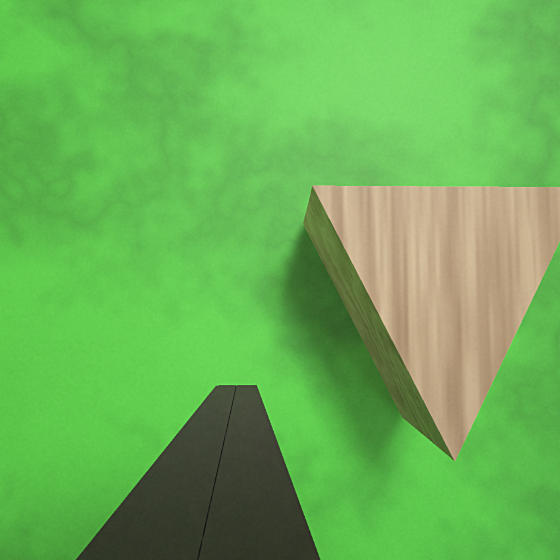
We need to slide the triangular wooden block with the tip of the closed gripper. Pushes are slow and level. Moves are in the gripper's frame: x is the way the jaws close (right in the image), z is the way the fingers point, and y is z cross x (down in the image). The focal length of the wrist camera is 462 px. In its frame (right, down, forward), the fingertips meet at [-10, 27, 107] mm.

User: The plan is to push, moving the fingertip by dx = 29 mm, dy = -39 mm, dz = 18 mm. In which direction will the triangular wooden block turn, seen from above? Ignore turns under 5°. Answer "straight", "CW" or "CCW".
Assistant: CW
